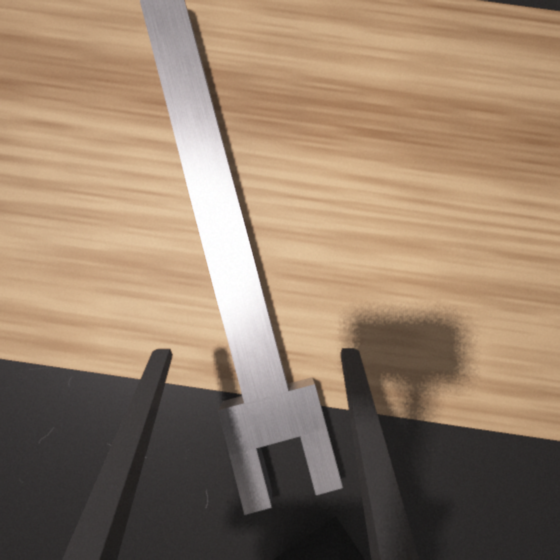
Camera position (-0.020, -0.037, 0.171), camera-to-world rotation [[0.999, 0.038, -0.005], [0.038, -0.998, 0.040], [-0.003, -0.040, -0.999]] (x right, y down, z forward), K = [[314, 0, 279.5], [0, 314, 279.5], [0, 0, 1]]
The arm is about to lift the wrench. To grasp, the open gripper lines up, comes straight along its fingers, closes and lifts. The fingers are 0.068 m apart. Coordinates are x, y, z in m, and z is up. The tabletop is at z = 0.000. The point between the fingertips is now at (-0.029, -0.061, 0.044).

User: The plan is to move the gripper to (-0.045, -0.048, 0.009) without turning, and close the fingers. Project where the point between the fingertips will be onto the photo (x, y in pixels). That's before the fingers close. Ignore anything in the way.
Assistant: (232, 313)

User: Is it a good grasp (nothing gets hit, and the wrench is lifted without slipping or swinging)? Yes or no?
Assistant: No

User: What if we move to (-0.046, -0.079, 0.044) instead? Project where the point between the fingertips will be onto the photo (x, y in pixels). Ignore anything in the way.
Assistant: (211, 395)

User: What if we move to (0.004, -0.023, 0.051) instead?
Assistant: (345, 258)

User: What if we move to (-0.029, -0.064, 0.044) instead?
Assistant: (255, 359)

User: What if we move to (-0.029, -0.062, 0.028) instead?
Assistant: (259, 347)

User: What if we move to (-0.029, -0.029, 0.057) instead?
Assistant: (256, 270)

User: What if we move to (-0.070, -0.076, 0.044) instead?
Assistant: (152, 387)

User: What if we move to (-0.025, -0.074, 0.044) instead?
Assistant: (264, 385)

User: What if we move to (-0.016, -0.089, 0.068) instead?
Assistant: (287, 456)
